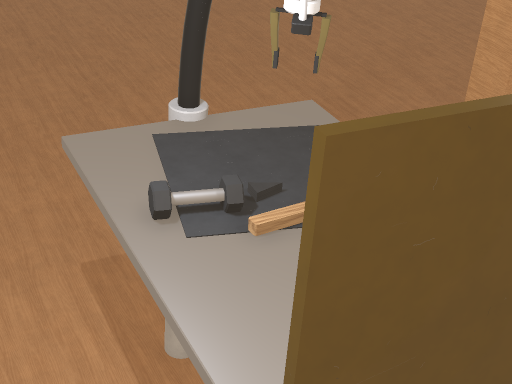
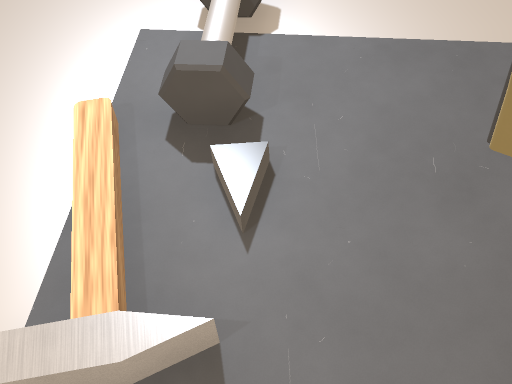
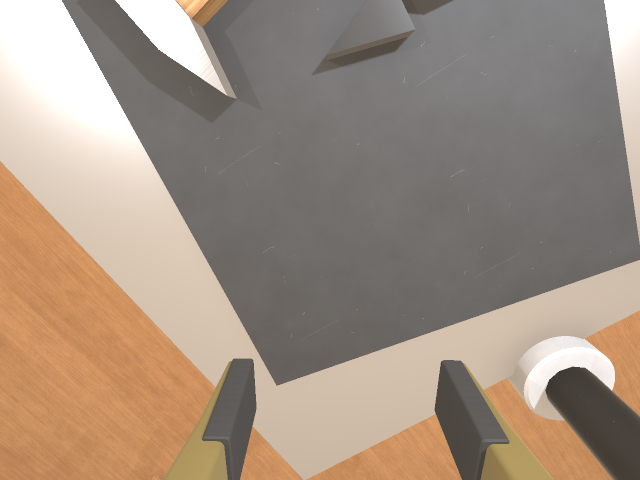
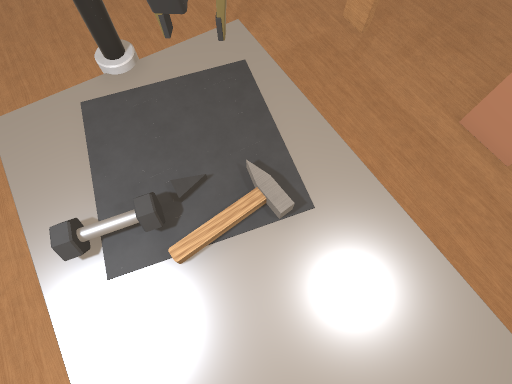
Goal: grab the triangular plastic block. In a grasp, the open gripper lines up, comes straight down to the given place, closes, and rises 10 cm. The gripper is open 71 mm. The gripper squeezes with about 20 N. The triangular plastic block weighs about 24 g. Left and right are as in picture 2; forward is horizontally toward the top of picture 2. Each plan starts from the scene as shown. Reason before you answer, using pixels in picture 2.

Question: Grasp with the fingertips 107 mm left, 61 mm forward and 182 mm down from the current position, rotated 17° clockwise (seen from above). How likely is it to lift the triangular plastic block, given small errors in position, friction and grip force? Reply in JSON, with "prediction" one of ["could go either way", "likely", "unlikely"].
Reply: Open fingertips: (234, 266) and (315, 202)
Their height above the table: 12 mm
Way in: clear.
Between the pads: nothing. They close 11 mm to the side of it.
Answer: {"prediction": "unlikely"}

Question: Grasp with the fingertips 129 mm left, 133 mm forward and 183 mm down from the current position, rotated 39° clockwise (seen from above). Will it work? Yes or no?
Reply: Open fingertips: (196, 167) and (289, 137)
Their height above the table: 11 mm
Way in: clear.
The fingers overlap it by 9 mm from their tips.
Width at the pads: 38 mm
Once gripped, the pads press on it head-on.
Weight: about 24 g
Center of mass: (240, 175), 17 mm horizontally from the middle of where it's gripped
The pads can hold that.
Answer: Yes

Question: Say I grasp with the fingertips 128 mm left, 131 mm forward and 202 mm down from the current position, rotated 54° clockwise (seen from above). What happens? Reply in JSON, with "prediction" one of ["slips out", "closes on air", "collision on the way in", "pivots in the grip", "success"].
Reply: Open fingertips: (199, 176) and (295, 165)
Their height above the table: -8 mm
Way in: a finger hits the table at (303, 146).
Answer: {"prediction": "collision on the way in"}
